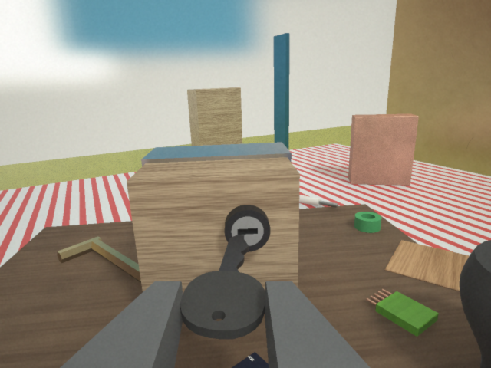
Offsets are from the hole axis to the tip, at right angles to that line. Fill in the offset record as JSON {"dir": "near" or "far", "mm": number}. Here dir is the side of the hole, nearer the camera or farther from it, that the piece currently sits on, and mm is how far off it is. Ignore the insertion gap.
{"dir": "near", "mm": 3.3}
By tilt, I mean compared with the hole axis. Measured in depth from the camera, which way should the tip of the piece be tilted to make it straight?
Away from the camera
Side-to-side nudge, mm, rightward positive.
2.9 mm
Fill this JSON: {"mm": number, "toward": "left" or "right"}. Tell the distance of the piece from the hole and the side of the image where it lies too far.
{"mm": 2.9, "toward": "left"}
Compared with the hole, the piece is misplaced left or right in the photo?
Left
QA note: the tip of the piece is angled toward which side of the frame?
Right
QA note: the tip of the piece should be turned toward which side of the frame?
Left
